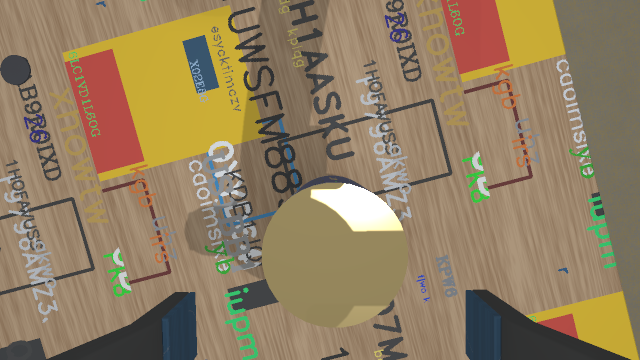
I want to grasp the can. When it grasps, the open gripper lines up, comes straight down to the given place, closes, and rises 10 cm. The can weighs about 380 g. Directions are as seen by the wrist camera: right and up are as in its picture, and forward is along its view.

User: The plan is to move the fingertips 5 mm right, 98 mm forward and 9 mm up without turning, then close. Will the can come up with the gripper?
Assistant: Yes

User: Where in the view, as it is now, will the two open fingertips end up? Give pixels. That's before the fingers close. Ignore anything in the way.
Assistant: [259, 245] and [409, 243]

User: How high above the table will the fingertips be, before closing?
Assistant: 74 mm
